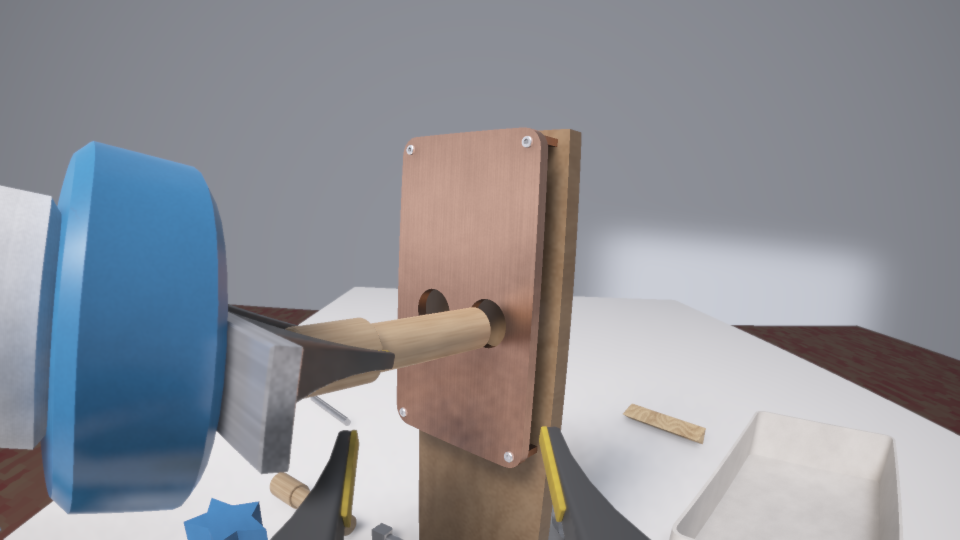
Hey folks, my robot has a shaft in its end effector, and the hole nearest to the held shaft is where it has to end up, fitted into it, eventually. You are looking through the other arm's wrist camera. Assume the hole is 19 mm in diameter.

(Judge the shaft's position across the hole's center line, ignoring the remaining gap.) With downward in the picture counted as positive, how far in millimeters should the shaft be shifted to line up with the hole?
-1 mm
